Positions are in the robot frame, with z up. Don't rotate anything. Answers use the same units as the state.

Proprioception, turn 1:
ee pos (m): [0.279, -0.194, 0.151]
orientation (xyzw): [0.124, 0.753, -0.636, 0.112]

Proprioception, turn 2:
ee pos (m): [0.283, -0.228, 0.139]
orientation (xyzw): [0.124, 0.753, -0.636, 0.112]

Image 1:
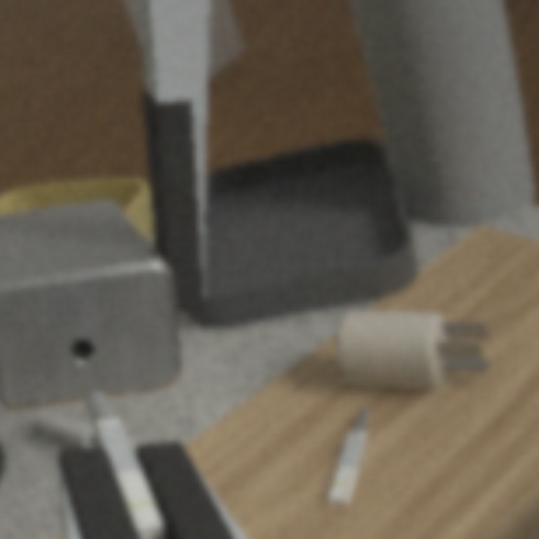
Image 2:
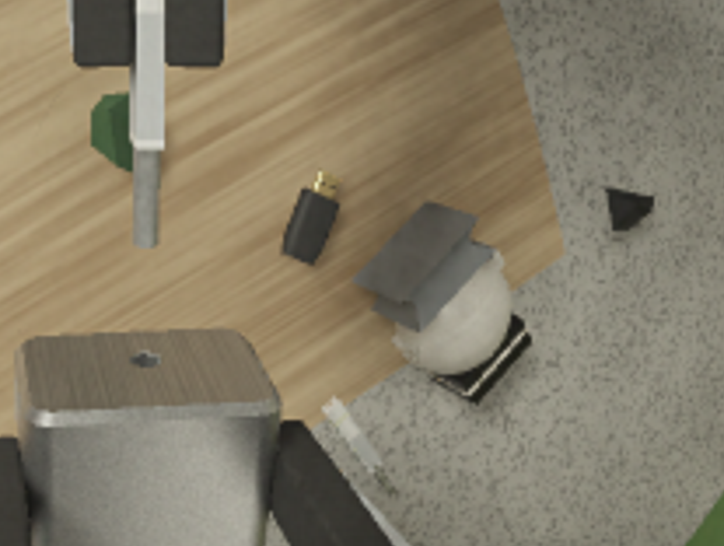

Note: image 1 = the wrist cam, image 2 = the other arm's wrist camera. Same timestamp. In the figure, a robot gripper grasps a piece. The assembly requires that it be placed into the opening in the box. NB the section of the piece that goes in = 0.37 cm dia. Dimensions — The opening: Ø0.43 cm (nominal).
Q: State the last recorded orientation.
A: [0.124, 0.753, -0.636, 0.112]
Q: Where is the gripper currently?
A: [0.283, -0.228, 0.139]
